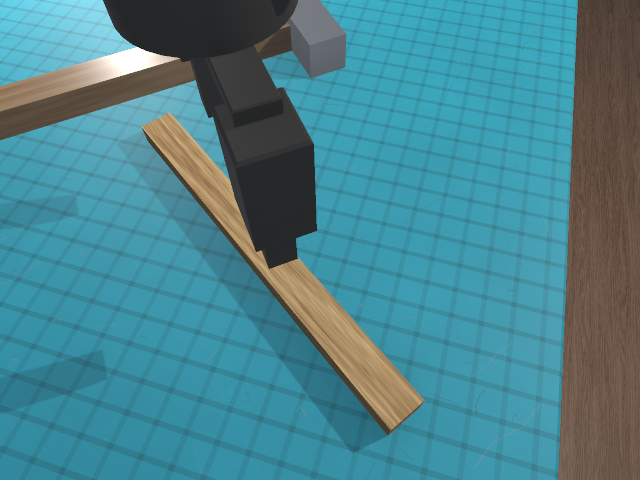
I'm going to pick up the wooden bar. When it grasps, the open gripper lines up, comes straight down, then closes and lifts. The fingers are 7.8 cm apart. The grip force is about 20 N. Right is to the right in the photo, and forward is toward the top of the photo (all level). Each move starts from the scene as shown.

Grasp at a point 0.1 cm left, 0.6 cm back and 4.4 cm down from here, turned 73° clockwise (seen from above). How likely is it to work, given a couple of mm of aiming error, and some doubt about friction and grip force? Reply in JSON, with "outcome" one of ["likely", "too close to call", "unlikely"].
{"outcome": "unlikely"}

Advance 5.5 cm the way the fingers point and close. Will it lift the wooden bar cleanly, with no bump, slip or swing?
No.

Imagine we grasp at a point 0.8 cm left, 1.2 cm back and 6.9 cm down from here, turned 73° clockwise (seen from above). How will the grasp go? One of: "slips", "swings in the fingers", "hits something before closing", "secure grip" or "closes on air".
hits something before closing

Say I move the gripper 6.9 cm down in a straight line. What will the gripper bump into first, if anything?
The wooden bar
